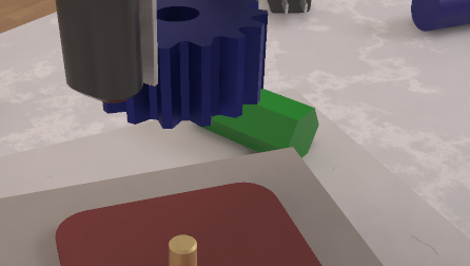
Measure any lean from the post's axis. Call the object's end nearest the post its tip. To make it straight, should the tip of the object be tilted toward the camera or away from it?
The tip should be tilted 4° away from the camera.

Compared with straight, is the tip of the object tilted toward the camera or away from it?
The tip is tilted 4° toward the camera.

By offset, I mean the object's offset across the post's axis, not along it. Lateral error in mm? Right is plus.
-1 mm

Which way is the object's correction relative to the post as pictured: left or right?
Right

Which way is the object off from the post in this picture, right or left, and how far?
Left, 1 mm
